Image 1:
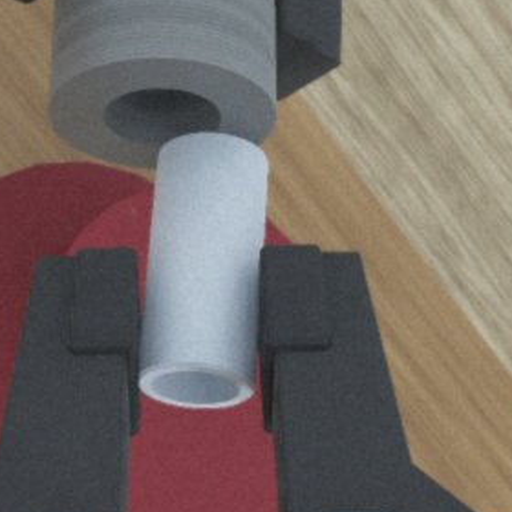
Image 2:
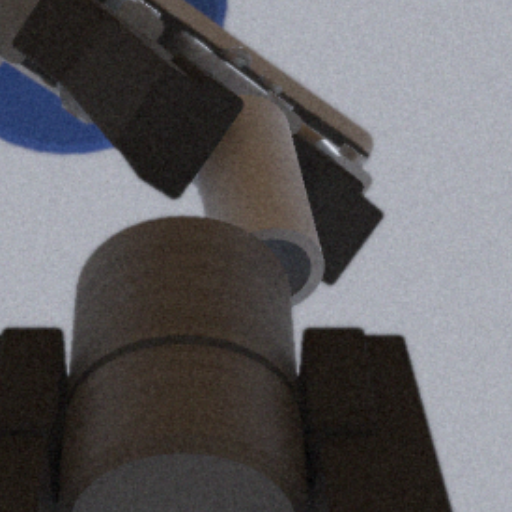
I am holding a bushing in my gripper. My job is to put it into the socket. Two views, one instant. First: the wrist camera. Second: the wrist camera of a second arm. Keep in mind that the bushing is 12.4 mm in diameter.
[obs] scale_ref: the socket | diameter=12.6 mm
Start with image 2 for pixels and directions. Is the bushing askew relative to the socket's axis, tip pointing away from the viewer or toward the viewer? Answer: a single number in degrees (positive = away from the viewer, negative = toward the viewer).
0
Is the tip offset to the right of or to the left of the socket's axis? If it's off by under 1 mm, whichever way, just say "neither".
right
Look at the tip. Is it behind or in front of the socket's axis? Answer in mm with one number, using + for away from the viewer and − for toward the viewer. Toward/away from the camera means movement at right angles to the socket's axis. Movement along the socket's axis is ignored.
-3
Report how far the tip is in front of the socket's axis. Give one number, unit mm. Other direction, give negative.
3
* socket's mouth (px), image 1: (162, 118)
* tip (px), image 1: (213, 162)
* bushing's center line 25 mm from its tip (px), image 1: (196, 368)
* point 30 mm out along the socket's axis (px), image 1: (156, 387)
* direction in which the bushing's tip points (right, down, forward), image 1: [0.07, -0.89, 0.45]
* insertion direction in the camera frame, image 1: [0.01, -0.92, 0.39]
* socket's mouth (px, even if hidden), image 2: (183, 300)
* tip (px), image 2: (269, 272)
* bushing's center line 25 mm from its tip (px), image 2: (242, 145)
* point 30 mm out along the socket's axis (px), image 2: (183, 146)
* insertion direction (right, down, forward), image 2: [0.00, 0.68, -0.73]
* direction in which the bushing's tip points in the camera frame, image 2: [0.09, 0.67, -0.74]
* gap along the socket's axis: 1 mm
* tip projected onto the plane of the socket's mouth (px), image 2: (270, 276)
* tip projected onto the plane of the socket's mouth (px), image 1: (213, 156)
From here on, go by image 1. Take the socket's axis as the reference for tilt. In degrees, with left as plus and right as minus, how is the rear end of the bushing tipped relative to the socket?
+4°
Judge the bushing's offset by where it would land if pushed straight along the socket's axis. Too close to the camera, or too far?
Too far.
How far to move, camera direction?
9 mm toward the camera.
